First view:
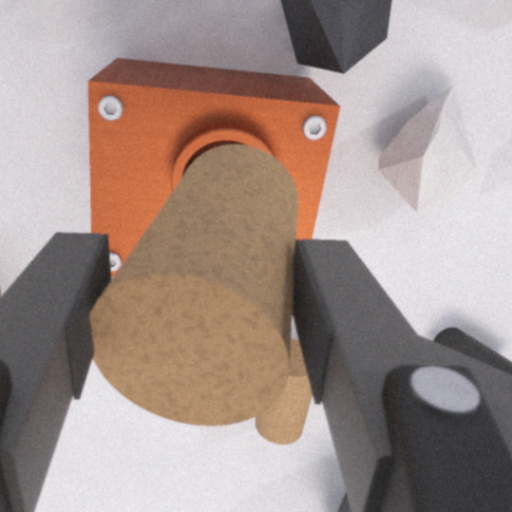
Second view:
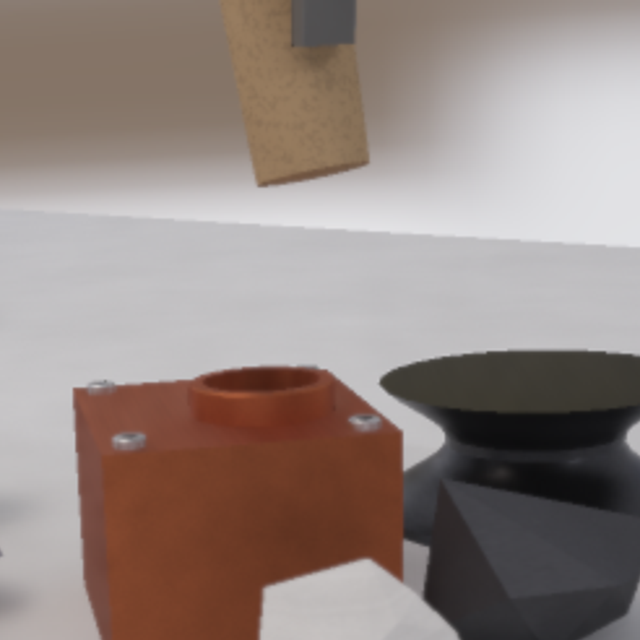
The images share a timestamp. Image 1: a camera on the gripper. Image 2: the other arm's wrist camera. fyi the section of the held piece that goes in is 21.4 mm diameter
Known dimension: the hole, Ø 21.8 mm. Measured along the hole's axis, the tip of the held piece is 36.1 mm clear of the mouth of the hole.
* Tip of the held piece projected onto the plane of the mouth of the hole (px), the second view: [316, 375]
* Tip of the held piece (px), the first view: [238, 201]
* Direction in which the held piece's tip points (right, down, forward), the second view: [0.19, 0.97, 0.14]
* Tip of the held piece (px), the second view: [313, 174]
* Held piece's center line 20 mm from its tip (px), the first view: [215, 267]
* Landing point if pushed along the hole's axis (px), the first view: [230, 142]
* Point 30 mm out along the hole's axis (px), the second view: [257, 213]
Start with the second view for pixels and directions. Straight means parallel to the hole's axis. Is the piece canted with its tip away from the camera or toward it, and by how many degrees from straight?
Tip toward the camera, 10°
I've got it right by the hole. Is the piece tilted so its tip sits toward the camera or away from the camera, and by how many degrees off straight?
Tip toward the camera, 10°
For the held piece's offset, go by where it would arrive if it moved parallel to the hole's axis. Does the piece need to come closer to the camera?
Yes.
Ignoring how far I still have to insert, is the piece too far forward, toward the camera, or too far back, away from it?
It's too far back.
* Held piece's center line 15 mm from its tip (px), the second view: [299, 89]
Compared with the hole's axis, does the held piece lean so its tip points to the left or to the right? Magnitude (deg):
9° right
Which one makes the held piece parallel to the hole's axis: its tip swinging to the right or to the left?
Left
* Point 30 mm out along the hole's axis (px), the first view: [230, 239]
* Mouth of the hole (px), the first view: [225, 184]
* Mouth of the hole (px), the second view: [261, 379]
